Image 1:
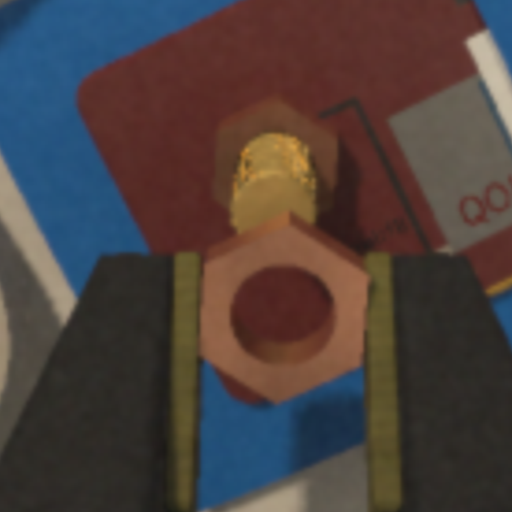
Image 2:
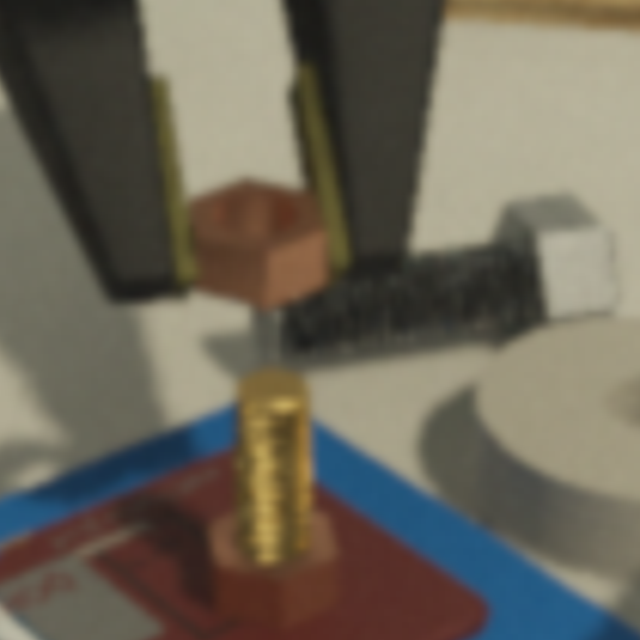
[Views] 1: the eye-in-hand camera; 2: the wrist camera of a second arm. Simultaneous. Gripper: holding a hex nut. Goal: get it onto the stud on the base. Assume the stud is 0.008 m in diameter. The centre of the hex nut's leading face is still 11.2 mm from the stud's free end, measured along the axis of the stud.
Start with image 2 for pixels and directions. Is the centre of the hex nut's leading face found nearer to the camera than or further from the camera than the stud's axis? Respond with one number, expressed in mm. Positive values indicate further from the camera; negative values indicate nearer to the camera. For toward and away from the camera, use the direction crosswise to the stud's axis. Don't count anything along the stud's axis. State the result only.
4.0

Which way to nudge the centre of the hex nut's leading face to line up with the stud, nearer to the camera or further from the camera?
Nearer

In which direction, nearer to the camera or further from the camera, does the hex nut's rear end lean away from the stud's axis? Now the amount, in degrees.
Nearer, 4 degrees
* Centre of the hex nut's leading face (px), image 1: x=283, y=295
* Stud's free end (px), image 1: x=274, y=213
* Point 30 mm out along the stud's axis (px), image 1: x=270, y=321
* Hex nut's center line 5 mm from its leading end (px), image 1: x=283, y=310
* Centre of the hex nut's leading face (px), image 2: x=255, y=272
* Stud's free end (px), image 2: x=272, y=387
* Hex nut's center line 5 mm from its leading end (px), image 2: x=256, y=229
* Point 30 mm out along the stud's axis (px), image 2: x=273, y=116
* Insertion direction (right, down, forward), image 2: [-0.01, 0.86, 0.51]
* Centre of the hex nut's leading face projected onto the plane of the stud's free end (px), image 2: x=255, y=367
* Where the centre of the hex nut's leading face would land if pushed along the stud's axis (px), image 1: x=283, y=258
